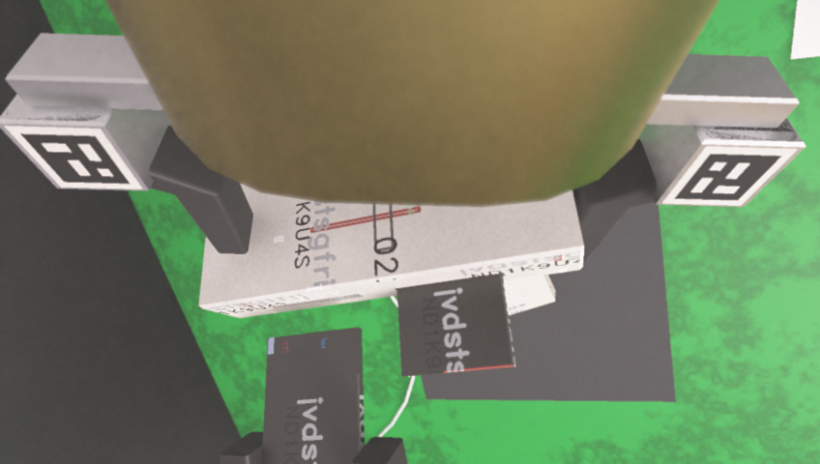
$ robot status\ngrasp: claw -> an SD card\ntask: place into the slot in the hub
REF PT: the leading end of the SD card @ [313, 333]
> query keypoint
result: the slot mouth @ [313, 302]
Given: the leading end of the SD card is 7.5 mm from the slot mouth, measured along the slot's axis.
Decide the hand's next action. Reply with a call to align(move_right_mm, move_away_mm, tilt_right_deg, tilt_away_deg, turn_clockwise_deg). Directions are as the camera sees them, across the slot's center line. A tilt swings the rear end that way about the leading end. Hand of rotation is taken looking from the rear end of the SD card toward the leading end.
align(0.0, 0.1, 0, 0, 0)
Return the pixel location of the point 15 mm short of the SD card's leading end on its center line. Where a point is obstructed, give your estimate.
[312, 400]
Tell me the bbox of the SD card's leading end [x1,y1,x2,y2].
[267, 326, 361, 339]
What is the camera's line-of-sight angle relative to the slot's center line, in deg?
77°
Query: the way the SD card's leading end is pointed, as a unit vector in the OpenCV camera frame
[-0.06, -0.93, 0.36]
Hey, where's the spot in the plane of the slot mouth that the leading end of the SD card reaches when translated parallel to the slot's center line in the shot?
[314, 301]
